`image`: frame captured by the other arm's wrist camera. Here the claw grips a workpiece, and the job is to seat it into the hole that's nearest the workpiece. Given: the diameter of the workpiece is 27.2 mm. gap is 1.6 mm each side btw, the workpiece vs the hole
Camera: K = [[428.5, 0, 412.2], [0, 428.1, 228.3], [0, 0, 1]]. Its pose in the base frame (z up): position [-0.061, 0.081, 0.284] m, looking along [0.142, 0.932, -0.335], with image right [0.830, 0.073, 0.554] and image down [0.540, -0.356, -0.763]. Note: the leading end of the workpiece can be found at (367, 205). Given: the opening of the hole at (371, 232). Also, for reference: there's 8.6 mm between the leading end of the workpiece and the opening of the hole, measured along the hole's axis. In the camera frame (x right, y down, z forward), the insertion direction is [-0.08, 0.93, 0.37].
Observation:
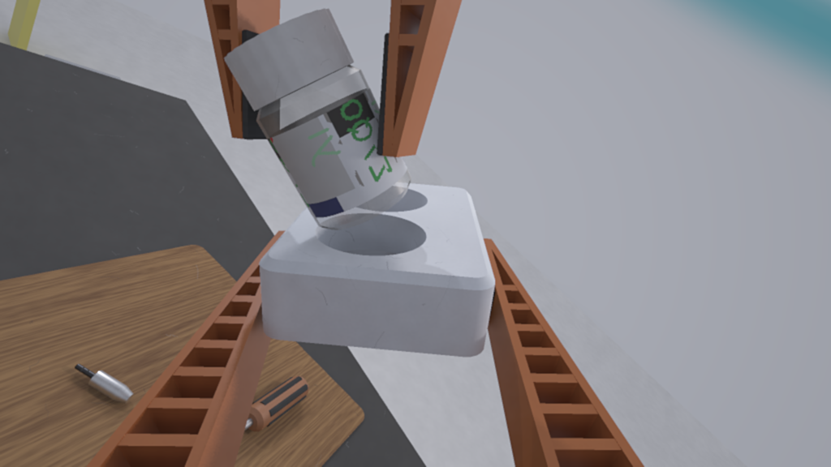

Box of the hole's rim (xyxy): [315, 213, 426, 255]
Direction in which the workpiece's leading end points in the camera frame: [0.41, 0.83, 0.37]
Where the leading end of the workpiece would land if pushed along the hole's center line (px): (366, 235)
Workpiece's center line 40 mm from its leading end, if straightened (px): (374, 39)
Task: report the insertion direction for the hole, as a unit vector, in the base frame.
[0.49, 0.01, -0.87]
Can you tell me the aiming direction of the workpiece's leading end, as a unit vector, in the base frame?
[0.84, 0.08, -0.53]
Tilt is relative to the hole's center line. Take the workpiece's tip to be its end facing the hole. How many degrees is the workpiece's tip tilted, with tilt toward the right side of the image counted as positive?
29°
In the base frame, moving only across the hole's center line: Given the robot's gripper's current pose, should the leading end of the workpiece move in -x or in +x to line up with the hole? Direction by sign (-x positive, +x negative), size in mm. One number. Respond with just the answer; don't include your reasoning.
-0.9
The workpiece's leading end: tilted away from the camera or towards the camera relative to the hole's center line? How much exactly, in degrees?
0 degrees
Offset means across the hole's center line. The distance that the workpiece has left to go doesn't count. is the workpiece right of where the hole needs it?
no
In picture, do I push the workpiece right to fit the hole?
Yes
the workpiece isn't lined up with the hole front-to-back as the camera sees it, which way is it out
forward, toward the camera
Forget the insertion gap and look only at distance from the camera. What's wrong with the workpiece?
Too close to the camera.
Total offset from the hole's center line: 3.2 mm
